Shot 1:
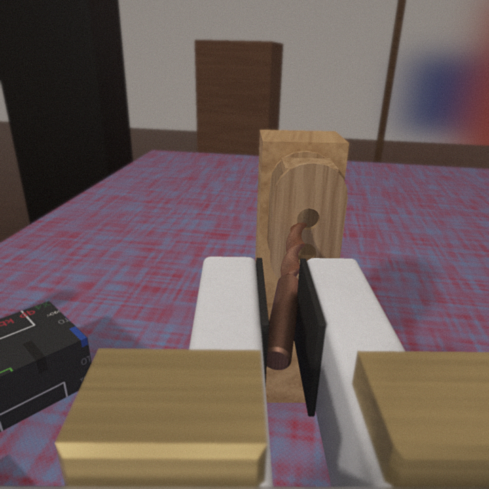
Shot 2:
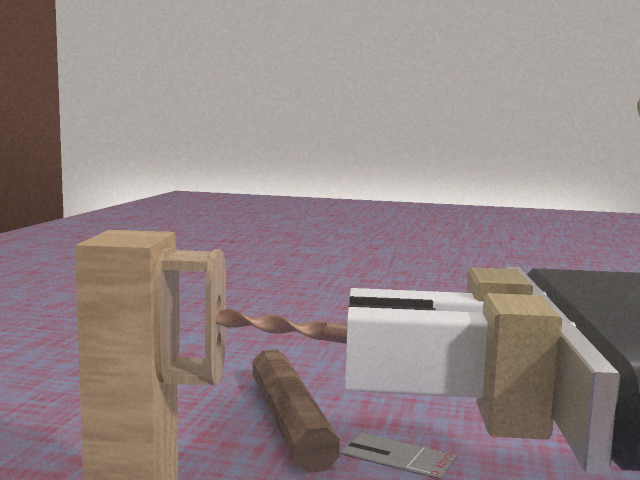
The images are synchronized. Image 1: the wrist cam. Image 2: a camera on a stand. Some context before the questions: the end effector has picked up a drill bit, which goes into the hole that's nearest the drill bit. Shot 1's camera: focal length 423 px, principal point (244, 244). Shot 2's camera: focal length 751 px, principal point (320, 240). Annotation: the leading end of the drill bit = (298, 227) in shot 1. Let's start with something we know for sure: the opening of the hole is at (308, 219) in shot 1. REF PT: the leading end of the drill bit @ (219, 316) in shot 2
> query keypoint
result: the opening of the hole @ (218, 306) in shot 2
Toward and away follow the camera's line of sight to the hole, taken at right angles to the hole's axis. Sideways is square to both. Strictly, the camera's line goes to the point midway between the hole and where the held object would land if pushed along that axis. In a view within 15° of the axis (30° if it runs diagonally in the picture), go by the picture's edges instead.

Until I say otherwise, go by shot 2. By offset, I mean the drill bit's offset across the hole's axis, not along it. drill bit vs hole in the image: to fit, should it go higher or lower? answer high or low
high
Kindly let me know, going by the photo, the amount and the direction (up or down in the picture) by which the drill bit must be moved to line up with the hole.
Up, 3 mm
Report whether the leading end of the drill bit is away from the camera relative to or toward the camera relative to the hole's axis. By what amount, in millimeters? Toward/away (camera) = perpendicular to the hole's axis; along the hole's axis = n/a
Toward, 2 mm
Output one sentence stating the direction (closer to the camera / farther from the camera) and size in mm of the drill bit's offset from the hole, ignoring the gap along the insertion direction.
The drill bit is 2 mm closer to the camera.
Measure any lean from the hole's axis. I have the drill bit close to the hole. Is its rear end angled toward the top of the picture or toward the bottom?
Bottom
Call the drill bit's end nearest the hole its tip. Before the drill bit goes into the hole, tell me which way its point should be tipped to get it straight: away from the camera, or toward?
Toward
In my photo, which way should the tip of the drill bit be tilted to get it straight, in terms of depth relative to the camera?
Toward the camera
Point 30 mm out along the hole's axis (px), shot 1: (325, 261)
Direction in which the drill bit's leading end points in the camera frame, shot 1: [0.18, -0.44, 0.88]
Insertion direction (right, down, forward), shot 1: [-0.01, -0.42, 0.91]
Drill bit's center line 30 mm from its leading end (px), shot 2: (310, 329)
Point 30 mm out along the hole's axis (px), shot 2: (312, 310)
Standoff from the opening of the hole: 1 mm
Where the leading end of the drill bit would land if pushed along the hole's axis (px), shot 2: (216, 316)
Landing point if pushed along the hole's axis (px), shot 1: (298, 226)
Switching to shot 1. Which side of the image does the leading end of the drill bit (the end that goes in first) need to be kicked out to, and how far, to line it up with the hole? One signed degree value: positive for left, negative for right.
11°
